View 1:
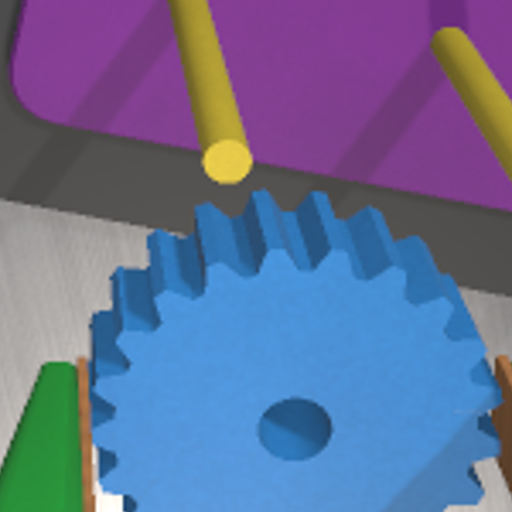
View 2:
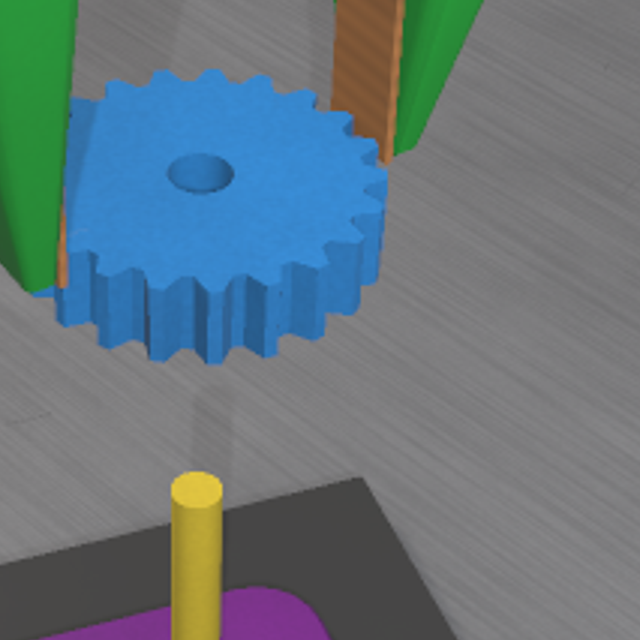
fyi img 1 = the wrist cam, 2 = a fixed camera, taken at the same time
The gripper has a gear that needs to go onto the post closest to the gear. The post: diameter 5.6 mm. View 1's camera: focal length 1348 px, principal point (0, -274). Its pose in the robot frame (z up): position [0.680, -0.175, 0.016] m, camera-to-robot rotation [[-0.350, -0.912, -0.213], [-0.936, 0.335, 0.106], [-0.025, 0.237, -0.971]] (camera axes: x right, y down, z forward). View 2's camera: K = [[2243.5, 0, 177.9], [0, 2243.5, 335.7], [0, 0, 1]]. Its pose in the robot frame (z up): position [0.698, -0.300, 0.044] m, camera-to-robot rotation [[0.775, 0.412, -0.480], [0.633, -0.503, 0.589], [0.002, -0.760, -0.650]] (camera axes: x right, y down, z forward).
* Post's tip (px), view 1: (227, 161)
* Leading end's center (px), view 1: (277, 360)
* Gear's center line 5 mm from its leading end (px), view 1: (287, 399)
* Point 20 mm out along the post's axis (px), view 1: (255, 270)
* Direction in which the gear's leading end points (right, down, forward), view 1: [0.03, -0.23, 0.97]
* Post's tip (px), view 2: (196, 489)
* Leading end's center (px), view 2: (199, 244)
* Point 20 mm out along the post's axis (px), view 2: (198, 348)
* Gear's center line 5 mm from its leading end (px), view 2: (200, 203)
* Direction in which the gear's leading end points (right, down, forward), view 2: [-0.01, 0.76, 0.65]
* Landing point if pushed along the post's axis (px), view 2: (197, 489)
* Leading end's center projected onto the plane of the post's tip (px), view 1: (227, 161)
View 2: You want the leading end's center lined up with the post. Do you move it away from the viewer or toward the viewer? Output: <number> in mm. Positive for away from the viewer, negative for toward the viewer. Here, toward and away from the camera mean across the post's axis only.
0.0
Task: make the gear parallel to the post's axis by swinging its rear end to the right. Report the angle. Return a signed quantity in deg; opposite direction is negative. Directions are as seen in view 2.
0
